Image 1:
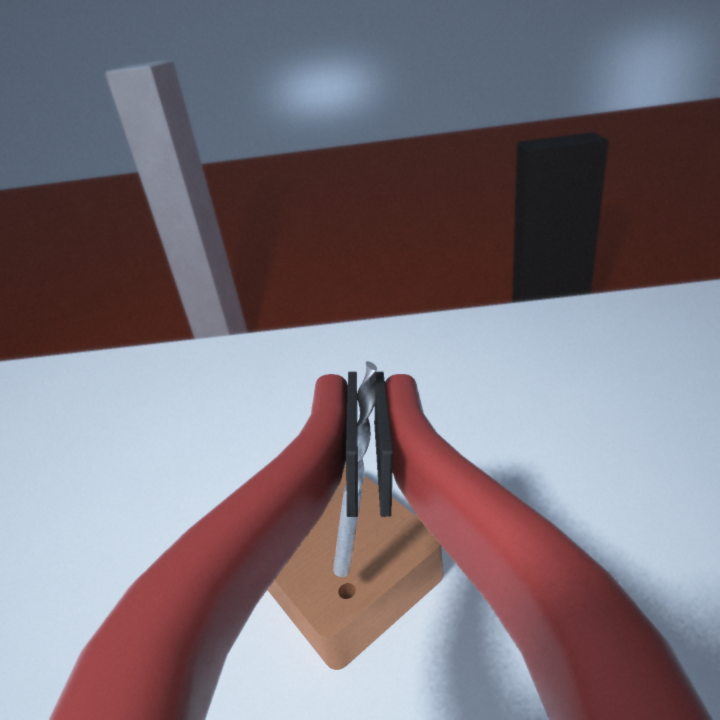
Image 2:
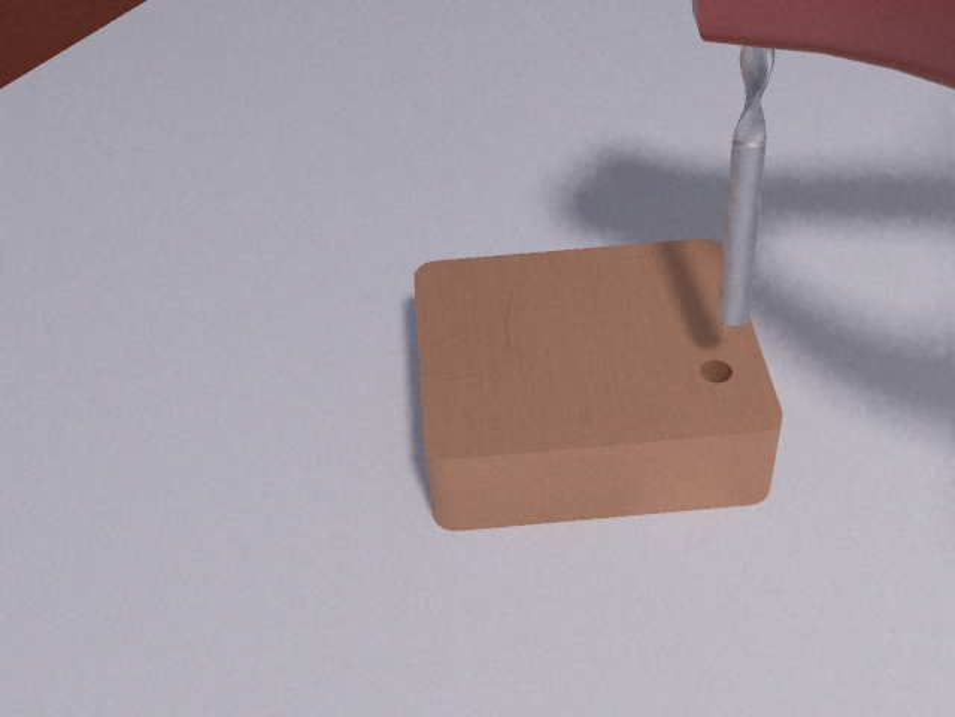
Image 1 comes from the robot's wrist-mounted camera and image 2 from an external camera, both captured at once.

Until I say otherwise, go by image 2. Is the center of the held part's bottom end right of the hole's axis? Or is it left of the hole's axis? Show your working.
Bottom at (732, 321), hole at (715, 371)
Gap along the axis ≈ 11.4 mm
Pushed straight in, it lands at (725, 375)
Its miss has a component of 10.3 px right
Scale that way ≈ 6.48 px/mm
Offset = 10.3 / 6.48 = 1.6 mm
Final answer: right
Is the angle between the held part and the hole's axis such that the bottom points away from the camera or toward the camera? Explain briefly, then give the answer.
If it were straight, the held part would be seen about 48° from end-on
It's seen about 64° from end-on
Its upper end leans 64 - 48 = 16° away from the camera, so its bottom points toward the camera
Final answer: toward
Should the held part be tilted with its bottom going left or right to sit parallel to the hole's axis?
left
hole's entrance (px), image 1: (346, 590)
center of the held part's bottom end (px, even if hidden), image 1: (341, 571)
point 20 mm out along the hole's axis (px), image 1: (336, 546)
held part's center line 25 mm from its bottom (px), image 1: (351, 499)
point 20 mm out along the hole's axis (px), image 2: (727, 273)
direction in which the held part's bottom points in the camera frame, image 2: [0.01, 0.88, 0.47]
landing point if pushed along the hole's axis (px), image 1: (346, 596)
